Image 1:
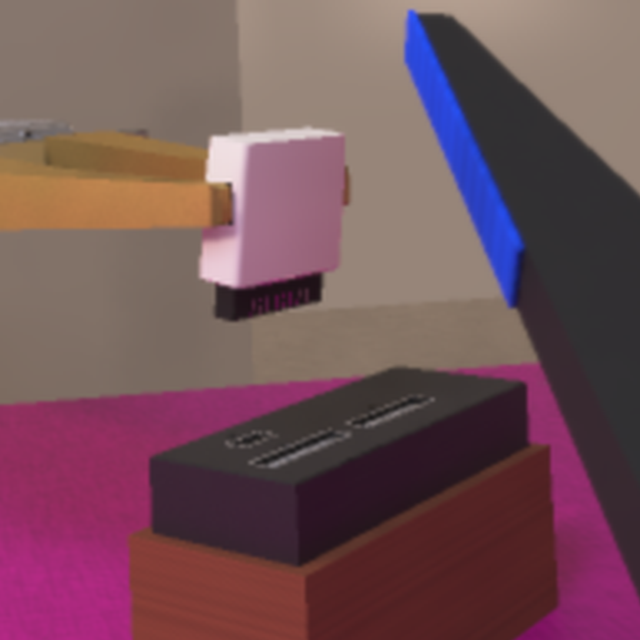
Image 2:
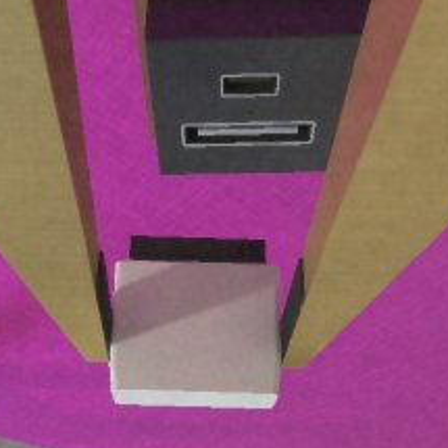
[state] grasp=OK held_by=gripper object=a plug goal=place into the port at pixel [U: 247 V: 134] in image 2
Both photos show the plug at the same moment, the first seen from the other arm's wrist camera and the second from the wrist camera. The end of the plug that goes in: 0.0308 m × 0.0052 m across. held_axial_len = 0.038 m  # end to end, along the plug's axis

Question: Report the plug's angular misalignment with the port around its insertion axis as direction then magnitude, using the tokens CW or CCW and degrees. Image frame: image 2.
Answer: CW 4

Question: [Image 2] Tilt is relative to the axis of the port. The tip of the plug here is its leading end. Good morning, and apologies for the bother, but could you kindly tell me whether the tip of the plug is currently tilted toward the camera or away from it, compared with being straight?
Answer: Toward

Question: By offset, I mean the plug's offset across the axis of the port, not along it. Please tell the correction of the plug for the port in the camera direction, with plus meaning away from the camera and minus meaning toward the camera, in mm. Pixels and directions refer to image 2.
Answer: -1.0 mm

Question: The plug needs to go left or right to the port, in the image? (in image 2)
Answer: Right

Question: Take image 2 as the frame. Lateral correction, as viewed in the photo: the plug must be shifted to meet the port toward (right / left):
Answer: Right
